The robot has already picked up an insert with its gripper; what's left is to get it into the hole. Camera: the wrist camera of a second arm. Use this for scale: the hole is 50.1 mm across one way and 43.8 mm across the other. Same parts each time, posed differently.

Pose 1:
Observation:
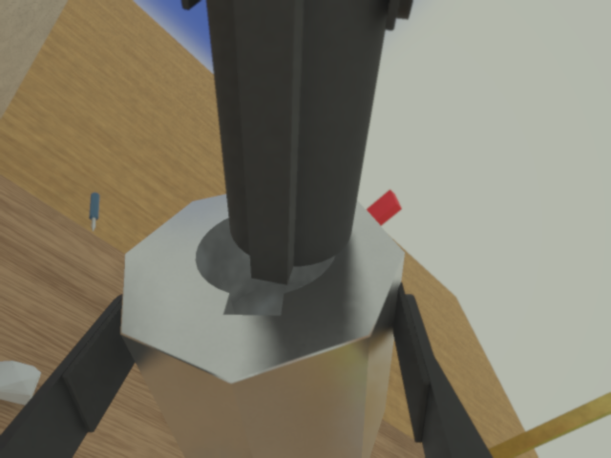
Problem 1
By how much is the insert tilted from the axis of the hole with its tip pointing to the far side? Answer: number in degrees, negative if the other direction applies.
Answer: 5

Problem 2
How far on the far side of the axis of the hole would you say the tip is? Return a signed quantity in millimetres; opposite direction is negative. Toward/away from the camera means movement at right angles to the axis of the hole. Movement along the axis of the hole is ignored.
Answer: 7

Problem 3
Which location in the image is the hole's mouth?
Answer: (266,244)

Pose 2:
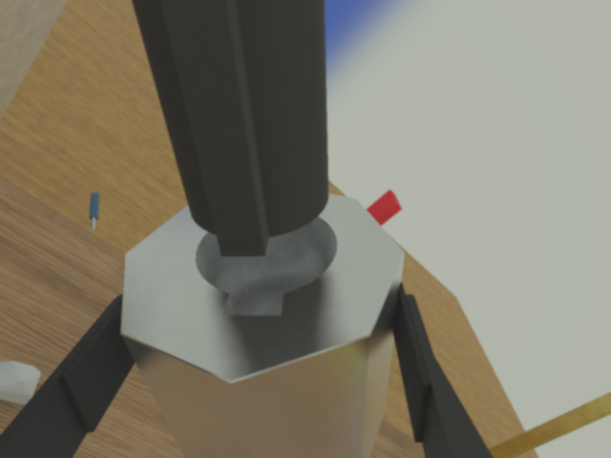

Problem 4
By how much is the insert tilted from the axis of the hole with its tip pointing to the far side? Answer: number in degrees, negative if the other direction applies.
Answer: 0

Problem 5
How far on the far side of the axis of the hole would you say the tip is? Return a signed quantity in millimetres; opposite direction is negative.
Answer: 0

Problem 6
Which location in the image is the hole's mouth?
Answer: (266,244)

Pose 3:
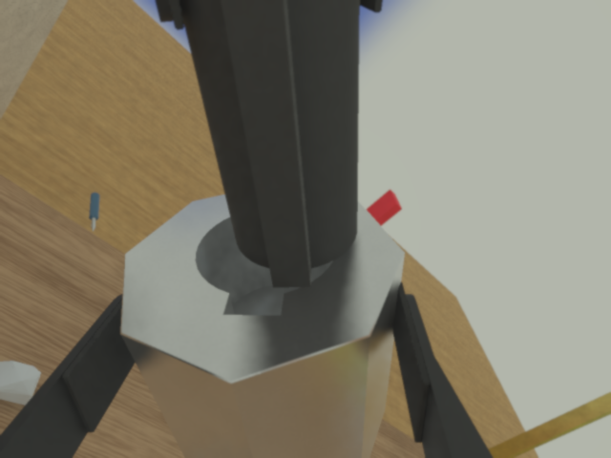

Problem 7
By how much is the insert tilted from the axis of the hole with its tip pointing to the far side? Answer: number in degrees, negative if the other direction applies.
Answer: 2

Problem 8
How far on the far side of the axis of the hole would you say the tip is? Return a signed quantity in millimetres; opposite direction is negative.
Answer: 6

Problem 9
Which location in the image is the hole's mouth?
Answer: (266,244)

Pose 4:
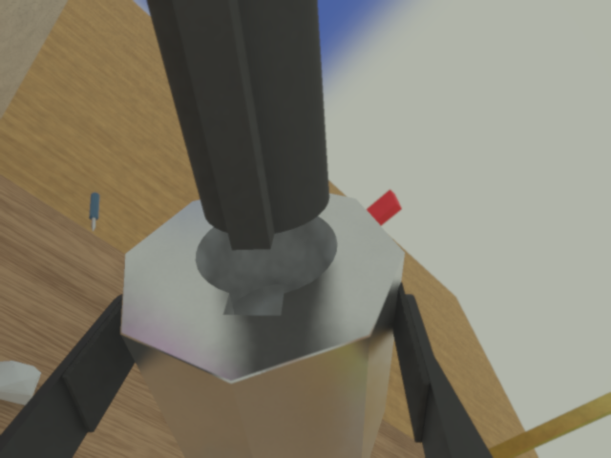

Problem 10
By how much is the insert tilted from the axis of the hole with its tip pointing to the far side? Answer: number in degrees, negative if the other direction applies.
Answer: -3

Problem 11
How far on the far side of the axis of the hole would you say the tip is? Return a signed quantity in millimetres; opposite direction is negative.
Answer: 8

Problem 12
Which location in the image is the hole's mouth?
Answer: (266,244)

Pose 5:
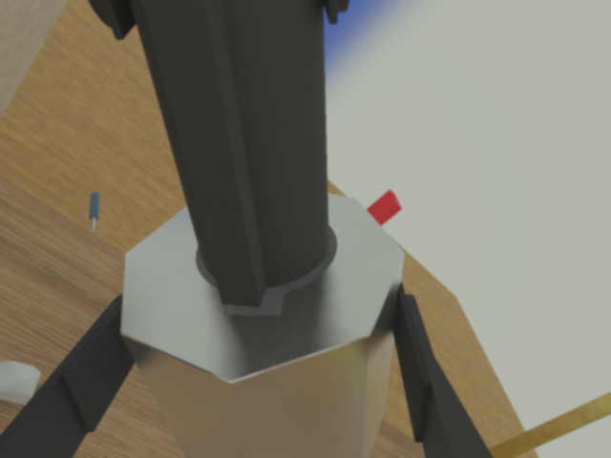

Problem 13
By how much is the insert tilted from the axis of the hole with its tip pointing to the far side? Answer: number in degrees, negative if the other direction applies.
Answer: 0

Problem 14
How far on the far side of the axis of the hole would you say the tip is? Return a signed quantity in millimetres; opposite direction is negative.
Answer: 0

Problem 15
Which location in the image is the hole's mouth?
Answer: (266,244)

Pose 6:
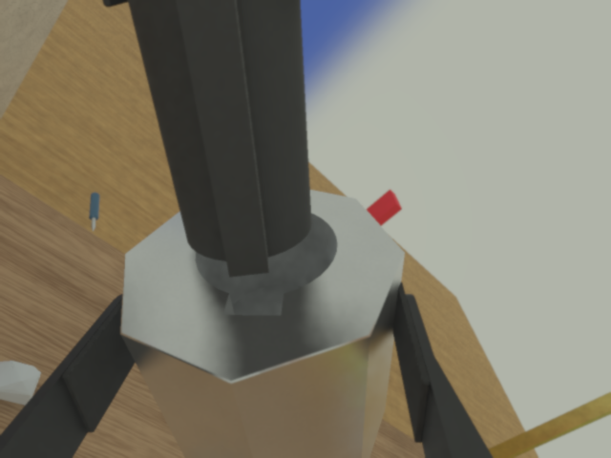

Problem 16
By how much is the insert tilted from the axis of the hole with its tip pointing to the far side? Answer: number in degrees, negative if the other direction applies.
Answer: -5

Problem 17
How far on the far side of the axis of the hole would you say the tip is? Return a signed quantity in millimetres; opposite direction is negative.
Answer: 6

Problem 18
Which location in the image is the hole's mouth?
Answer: (266,244)

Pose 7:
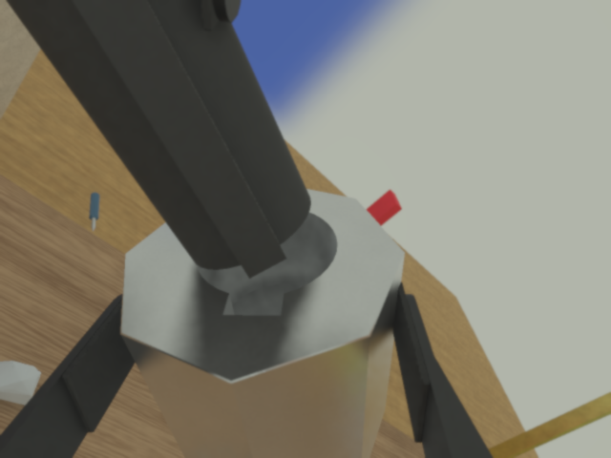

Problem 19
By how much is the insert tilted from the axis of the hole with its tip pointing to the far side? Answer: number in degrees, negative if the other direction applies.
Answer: -6

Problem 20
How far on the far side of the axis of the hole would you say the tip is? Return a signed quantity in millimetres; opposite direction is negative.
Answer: 1

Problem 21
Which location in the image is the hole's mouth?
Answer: (266,244)

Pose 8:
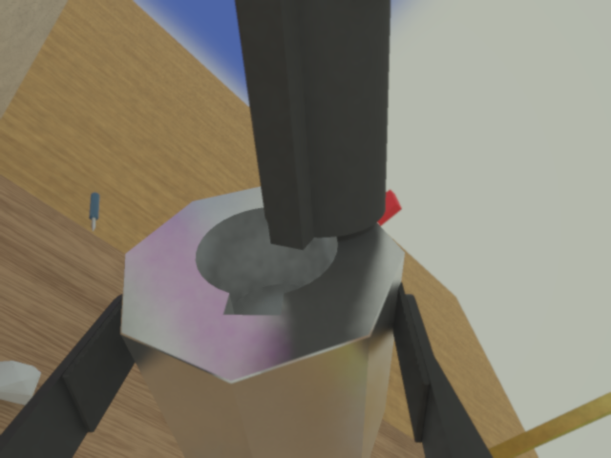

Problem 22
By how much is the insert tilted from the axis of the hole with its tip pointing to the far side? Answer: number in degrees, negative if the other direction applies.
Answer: -8

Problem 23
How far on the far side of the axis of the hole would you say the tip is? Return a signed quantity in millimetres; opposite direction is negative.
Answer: 10

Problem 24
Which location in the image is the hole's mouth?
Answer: (266,244)
